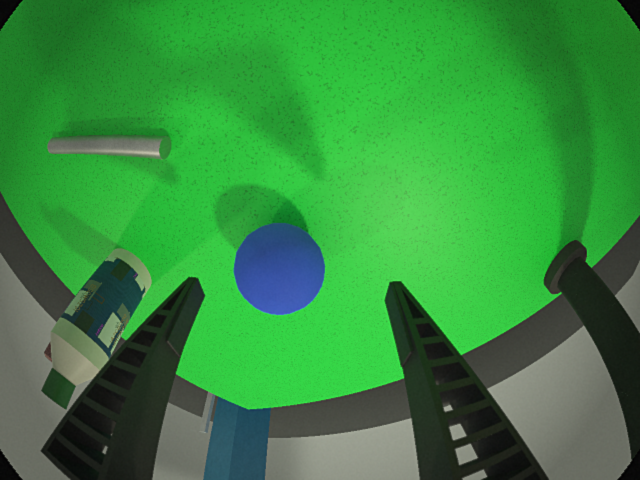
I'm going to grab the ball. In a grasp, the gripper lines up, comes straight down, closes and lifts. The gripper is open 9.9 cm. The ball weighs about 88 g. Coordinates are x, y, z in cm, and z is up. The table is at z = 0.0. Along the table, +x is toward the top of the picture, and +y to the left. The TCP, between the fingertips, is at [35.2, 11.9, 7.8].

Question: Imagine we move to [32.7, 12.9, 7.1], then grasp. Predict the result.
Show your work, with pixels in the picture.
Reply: Open fingertips: [204, 306] and [360, 312]
Their height above the table: 7.1 cm
Way in: clear.
Between the pads: nothing. They close 0.6 cm short of it.
Answer: The fingers miss it, and close on air.

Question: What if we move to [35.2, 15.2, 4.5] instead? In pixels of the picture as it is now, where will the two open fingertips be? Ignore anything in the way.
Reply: [178, 251] and [322, 254]

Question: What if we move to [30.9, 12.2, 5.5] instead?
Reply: [227, 306] and [364, 310]

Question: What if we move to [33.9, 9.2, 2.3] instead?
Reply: [268, 247] and [401, 248]

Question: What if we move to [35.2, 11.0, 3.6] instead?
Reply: [237, 243] and [386, 245]
